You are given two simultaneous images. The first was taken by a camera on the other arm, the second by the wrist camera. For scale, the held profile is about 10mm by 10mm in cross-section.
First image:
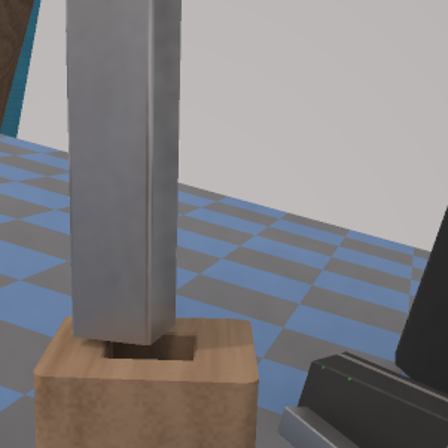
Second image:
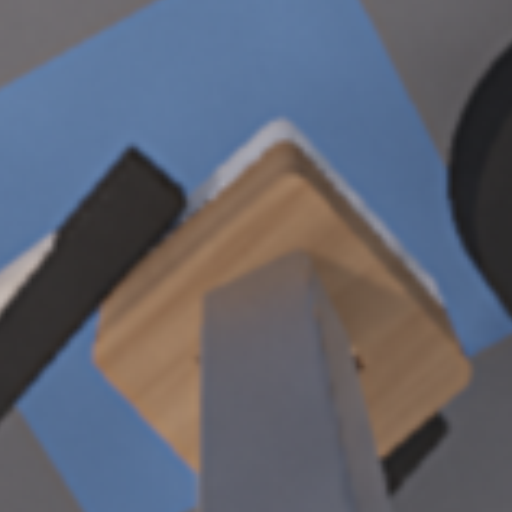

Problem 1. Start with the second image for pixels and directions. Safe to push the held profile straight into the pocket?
Not yet. Roll the held profile 16° counterclockwise, as seen from its tail end. Shift the held profile 0.6 mm right and 3.9 mm toward the bottom of the picture. Then slide it straight in.
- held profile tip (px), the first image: x=125, y=329
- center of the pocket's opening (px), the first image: x=151, y=344
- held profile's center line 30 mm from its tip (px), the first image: x=124, y=68
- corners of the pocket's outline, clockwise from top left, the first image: x=112, y=331, x=195, y=333, x=193, y=360, x=102, y=357
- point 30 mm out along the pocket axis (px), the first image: x=153, y=79
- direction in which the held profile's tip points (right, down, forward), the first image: [0.01, 0.95, 0.33]
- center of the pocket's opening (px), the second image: x=282, y=363
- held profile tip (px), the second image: x=275, y=322
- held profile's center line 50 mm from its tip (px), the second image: x=295, y=484
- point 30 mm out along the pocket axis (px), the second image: x=293, y=456
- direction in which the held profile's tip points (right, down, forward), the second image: [-0.01, -0.26, 0.96]
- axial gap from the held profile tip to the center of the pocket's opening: 1.2 mm
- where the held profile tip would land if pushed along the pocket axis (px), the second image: x=275, y=319
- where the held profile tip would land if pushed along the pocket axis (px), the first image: x=125, y=338

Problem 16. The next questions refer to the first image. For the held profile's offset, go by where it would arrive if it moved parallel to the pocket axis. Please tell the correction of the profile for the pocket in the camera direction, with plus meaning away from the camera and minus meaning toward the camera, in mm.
-2.5 mm

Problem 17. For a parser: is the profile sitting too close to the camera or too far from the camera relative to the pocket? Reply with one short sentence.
It is too far from the camera.
